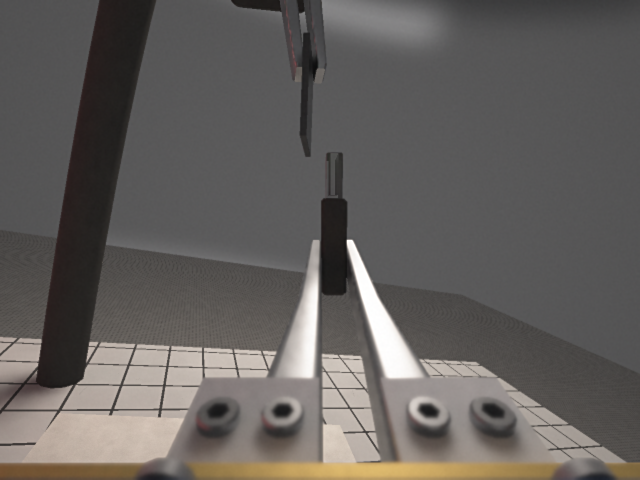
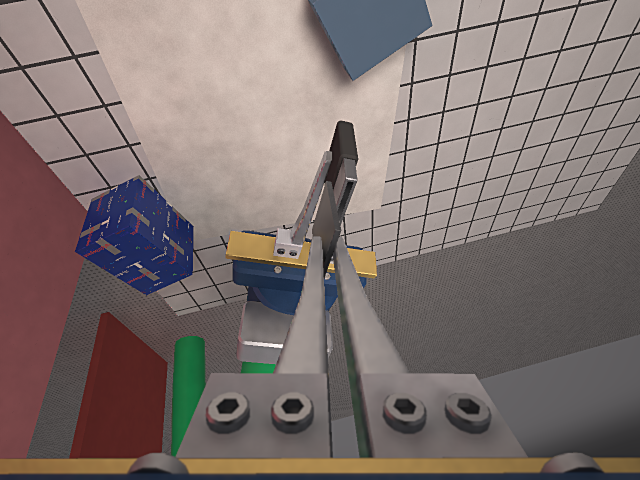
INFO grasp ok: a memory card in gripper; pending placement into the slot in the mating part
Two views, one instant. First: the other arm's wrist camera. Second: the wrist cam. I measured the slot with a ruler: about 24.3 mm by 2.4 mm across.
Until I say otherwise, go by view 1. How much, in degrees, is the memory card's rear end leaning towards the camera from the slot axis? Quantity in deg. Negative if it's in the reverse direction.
-9

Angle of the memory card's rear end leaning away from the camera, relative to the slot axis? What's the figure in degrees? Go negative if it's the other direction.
9

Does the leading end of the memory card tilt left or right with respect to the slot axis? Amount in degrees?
2° left

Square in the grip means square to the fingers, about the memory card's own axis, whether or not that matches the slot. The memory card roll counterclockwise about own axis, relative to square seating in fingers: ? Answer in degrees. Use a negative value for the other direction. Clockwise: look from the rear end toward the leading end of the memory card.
-13

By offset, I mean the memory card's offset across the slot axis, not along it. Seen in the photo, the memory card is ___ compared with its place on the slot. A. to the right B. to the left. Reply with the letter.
B

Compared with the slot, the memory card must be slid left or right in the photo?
Right
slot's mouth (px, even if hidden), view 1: [333, 157]
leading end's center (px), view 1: [305, 147]
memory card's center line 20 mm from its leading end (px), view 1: [307, 89]
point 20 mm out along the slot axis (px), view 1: [333, 95]
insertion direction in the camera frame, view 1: [0.00, 0.99, 0.13]
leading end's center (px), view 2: [321, 206]
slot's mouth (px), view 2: [342, 204]
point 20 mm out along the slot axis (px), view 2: [345, 239]
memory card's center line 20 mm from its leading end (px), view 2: [325, 236]
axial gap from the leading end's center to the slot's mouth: 3.1 mm
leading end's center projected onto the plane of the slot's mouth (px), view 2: [320, 201]
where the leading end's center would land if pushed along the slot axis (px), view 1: [305, 157]
